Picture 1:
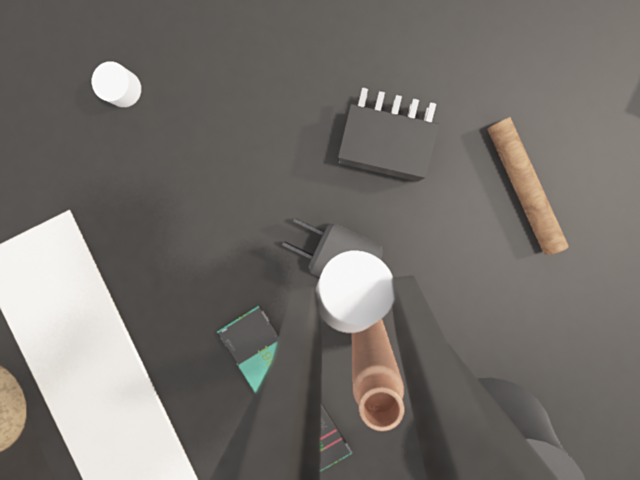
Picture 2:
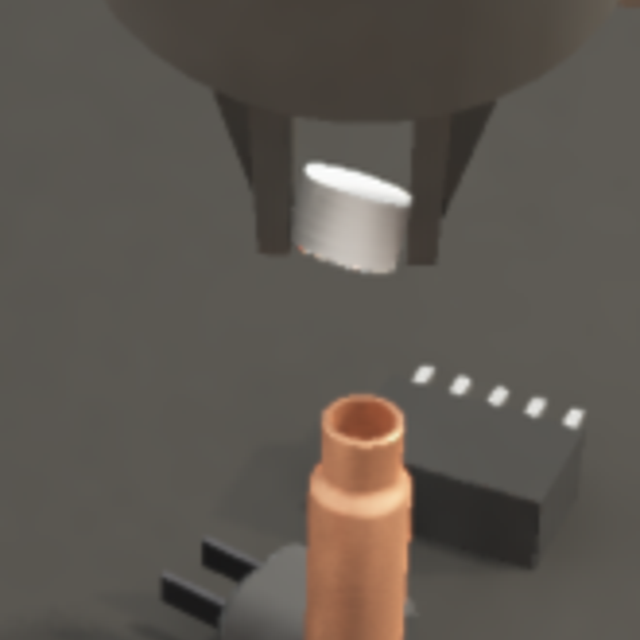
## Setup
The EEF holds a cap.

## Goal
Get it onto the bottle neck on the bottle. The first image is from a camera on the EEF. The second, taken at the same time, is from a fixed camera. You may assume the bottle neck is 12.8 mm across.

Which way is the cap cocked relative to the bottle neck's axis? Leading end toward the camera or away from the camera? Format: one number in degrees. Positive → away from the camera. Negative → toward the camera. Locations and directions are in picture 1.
23

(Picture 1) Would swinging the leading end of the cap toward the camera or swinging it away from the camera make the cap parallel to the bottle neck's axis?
toward

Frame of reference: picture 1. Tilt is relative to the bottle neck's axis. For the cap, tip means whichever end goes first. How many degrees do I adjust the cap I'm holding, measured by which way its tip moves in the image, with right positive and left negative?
14°

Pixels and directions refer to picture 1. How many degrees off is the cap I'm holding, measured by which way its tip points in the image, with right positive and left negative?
-14°

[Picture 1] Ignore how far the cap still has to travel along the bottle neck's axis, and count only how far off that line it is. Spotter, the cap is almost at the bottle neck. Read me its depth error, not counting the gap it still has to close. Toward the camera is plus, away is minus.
+34.9 mm

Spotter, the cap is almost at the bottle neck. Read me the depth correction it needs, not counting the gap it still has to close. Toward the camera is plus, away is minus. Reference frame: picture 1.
-34.9 mm
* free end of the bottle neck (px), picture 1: (381, 409)
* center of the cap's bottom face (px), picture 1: (348, 298)
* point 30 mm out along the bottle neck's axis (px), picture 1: (393, 477)
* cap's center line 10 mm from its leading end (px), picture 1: (356, 288)
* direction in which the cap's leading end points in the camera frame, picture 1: [-0.12, 0.36, 0.92]
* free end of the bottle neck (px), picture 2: (363, 419)
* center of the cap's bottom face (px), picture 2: (339, 253)
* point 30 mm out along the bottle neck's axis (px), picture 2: (371, 261)
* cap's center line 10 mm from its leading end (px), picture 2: (356, 195)
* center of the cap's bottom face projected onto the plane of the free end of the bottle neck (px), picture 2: (338, 288)
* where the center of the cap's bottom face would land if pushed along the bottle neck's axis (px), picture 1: (348, 293)
